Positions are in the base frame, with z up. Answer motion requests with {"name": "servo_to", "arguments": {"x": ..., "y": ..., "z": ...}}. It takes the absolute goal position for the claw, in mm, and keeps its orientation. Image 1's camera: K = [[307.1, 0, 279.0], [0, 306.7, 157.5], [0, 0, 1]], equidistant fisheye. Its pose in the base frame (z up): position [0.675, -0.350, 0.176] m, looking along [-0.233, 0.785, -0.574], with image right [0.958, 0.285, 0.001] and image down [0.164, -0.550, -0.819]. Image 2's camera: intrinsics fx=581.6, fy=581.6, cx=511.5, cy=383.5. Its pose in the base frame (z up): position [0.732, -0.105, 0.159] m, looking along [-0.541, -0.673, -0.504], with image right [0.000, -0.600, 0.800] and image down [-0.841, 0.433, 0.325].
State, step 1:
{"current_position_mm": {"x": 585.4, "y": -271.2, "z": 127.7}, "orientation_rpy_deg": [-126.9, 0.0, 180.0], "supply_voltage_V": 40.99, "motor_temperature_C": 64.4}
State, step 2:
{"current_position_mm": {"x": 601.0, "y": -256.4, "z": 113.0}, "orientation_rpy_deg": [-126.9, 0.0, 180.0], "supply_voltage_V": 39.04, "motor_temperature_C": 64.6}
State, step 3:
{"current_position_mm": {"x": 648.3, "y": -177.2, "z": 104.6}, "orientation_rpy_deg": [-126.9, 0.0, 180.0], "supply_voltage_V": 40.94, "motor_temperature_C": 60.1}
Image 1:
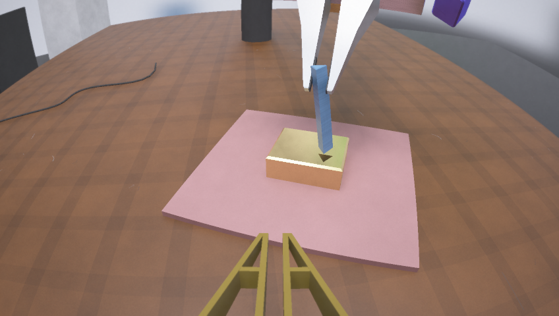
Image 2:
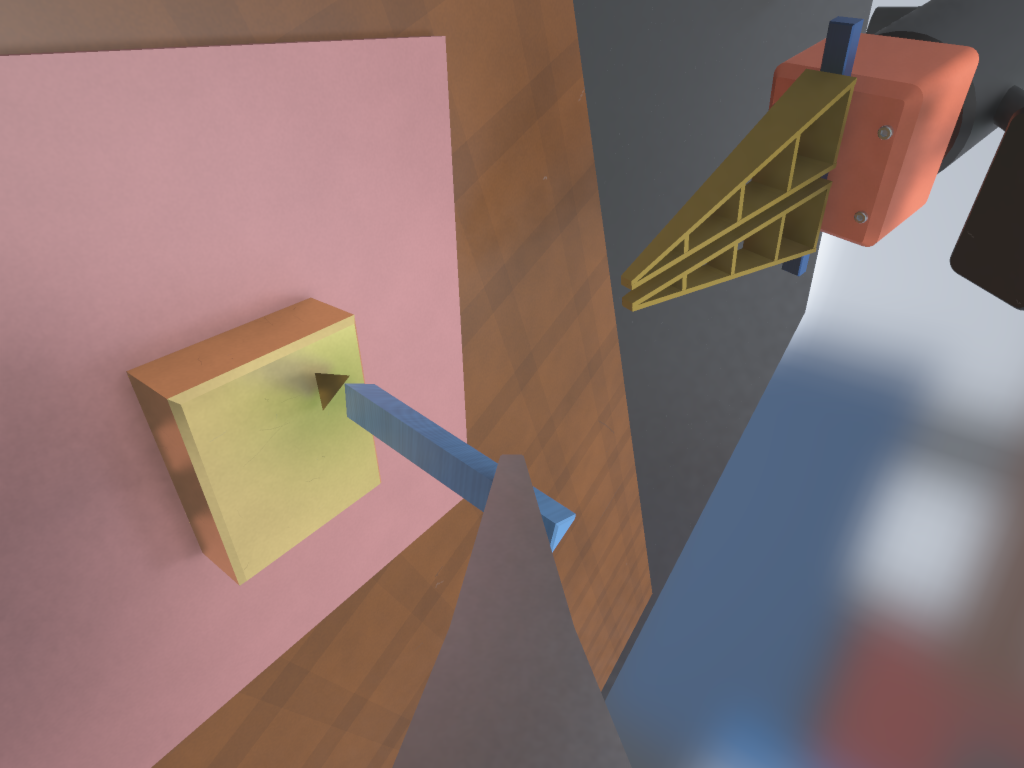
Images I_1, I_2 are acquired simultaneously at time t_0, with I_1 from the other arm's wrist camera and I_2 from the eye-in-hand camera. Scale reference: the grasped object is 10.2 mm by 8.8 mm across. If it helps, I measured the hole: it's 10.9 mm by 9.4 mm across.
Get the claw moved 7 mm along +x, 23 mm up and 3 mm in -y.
{"name": "servo_to", "arguments": {"x": 655.3, "y": -180.2, "z": 127.6}}
